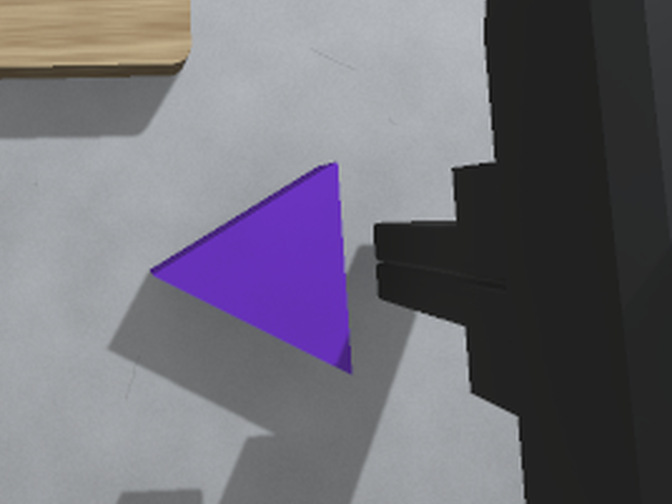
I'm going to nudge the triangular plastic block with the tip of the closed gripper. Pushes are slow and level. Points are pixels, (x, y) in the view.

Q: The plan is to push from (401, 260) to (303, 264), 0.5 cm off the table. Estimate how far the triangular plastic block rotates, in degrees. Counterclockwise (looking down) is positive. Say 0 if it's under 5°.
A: 0
